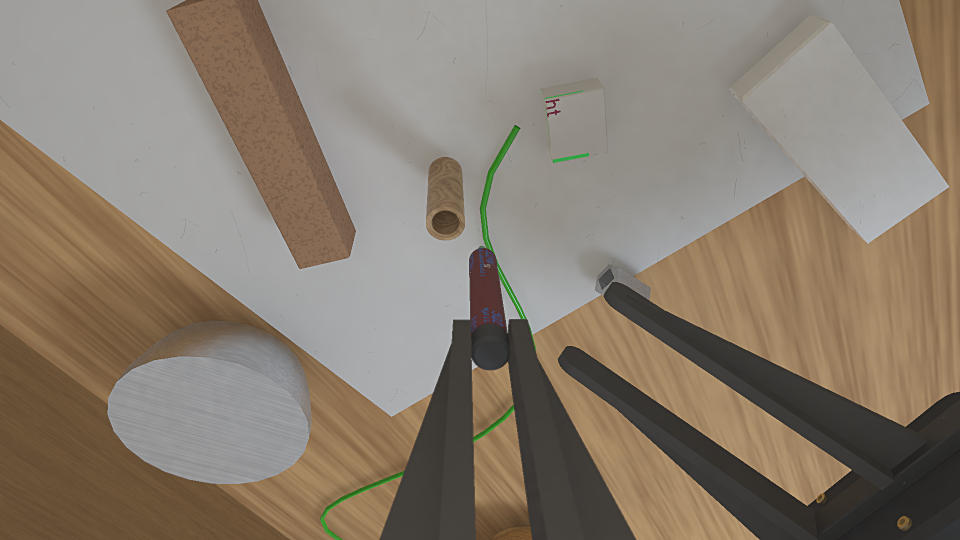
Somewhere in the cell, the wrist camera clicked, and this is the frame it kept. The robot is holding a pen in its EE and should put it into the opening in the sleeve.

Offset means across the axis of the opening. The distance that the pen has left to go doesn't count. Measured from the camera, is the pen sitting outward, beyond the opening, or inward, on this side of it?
Outward
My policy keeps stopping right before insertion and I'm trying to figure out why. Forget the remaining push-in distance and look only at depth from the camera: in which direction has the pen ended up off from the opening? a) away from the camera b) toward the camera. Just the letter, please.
a
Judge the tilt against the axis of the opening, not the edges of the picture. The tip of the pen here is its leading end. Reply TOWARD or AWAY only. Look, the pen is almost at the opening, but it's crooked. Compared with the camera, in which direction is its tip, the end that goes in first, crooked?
AWAY
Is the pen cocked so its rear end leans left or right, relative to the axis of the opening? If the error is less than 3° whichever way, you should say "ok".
ok
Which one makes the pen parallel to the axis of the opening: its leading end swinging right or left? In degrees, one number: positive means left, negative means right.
1
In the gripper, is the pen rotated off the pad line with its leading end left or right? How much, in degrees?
0°
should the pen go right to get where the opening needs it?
no
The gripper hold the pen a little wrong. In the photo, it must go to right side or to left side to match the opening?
Left side
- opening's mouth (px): [445, 224]
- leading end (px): [481, 246]
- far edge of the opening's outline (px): [446, 235]
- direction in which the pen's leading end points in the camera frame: [-0.03, -0.35, 0.93]
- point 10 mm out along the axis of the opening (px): [445, 236]
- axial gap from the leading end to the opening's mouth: 0.0043 m
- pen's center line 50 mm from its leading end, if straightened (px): [488, 322]
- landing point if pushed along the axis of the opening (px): [480, 240]
